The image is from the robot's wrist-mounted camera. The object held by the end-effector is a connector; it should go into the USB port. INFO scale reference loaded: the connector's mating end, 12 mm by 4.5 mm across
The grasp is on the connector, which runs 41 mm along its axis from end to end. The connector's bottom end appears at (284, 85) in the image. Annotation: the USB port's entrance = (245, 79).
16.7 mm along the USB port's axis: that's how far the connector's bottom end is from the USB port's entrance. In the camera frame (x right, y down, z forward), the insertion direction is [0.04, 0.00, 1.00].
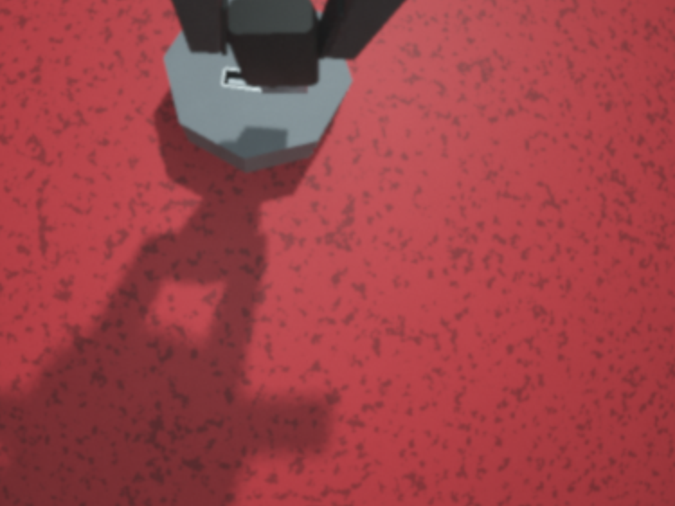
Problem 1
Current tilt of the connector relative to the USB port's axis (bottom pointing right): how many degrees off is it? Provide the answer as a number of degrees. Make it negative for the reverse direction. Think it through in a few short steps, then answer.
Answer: Bottom at (284, 85)
30 mm back along its center line: (275, 37)
If it were straight, that would be at (291, 39)
The difference has a component of 16.1 px left
At about 4.79 px/mm, that's 16.1 / 4.79 = 3.4 mm
Its back end leans asin(3.4 / 30) = 7° that way, so its bottom points right
Final answer: 7

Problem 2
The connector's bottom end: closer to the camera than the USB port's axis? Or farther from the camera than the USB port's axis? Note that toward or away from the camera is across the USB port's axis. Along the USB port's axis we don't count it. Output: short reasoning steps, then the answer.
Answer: Bottom at (284, 85), USB port at (245, 79)
Gap along the axis ≈ 16.7 mm
Pushed straight in, it lands at (282, 104)
Its miss has a component of 24.0 px closer to the camera
Scale that way ≈ 3.22 px/mm
Offset = 24.0 / 3.22 = 7.5 mm
Final answer: closer

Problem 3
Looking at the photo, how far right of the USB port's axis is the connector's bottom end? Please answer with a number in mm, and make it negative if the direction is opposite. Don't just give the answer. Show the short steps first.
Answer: Bottom at (284, 85), USB port at (245, 79)
Gap along the axis ≈ 16.7 mm
Pushed straight in, it lands at (282, 104)
Its miss has a component of 37.6 px right
Scale that way ≈ 3.46 px/mm
Offset = 37.6 / 3.46 = 10.9 mm
Final answer: 10.9
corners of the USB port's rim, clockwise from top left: (225, 69), (267, 74), (265, 89), (223, 84)
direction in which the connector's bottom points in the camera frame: [0.15, 0.01, 0.99]
